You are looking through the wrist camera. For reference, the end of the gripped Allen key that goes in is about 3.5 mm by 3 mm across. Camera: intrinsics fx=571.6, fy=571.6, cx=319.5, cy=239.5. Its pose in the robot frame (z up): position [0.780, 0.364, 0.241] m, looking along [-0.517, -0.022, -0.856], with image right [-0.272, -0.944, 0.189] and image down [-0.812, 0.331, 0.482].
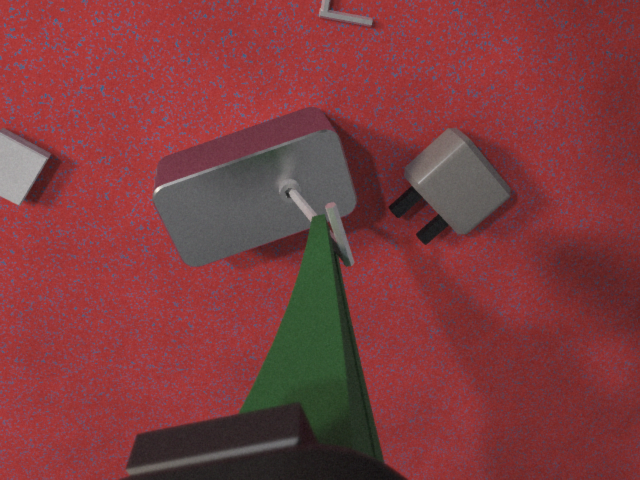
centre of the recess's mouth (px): [290, 193]
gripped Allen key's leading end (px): [292, 192]
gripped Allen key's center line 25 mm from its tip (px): [313, 217]
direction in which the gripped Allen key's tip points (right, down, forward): [-0.34, -0.43, 0.84]
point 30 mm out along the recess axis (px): [303, 228]
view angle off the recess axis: 26°
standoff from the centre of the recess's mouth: 0 mm
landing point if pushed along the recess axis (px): [292, 192]
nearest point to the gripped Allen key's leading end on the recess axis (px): [290, 193]

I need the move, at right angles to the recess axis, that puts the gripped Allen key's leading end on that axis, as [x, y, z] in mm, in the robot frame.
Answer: [-0.1, 0.8, 0.0]

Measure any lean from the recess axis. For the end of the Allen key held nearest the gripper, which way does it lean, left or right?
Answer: right

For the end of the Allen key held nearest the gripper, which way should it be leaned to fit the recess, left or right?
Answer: left

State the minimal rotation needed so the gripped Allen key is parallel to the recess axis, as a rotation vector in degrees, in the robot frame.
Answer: [-9, 0, 0]

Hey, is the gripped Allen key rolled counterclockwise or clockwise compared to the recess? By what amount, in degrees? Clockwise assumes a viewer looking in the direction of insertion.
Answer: Unclear from this view: probably between 10° clockwise and 20° counterclockwise. A closer look or another angle would help.
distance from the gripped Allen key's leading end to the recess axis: 1 mm
